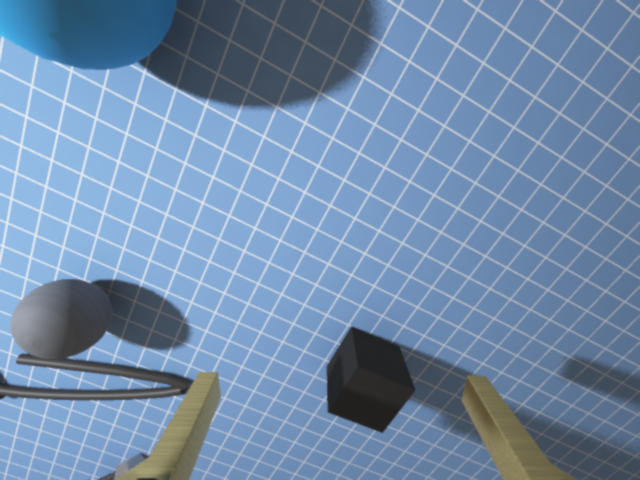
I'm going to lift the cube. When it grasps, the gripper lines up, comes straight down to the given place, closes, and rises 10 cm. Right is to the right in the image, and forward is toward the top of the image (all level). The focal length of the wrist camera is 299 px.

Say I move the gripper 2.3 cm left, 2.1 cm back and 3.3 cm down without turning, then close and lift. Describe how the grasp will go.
A finger hits the cube on the way in.

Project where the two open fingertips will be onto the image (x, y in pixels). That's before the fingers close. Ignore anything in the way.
[201, 368] and [390, 371]

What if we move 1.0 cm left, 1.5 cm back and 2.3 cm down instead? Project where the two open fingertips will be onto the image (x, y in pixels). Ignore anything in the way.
[216, 373] and [419, 376]

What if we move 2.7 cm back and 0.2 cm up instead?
[224, 435] and [456, 438]

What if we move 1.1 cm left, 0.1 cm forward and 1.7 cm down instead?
[209, 354] and [426, 357]

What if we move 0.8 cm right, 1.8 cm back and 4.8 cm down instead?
[261, 346] and [436, 348]

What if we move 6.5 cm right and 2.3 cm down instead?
[363, 350] and [573, 353]

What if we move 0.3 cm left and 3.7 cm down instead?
[235, 331] and [428, 334]
